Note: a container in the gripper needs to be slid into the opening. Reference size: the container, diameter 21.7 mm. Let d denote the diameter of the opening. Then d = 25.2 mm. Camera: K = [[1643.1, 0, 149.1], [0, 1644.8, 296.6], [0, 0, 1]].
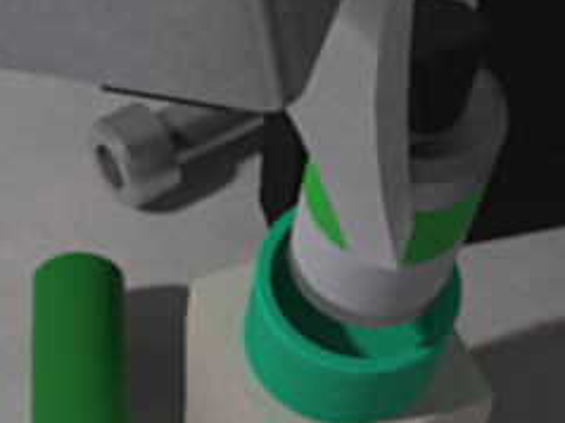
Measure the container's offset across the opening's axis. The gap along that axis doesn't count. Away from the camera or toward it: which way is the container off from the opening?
toward
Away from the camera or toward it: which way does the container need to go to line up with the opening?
away
